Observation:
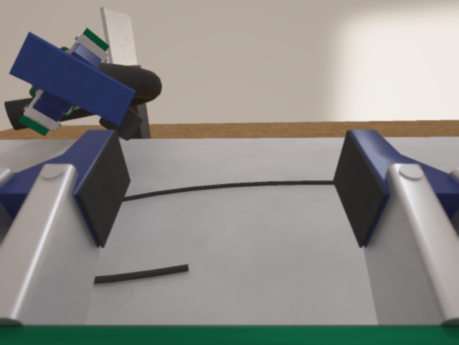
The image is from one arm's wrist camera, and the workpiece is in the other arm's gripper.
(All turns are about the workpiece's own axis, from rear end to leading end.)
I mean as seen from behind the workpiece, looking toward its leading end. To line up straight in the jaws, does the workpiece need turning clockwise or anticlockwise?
anticlockwise
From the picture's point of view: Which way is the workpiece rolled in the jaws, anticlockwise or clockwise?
anticlockwise
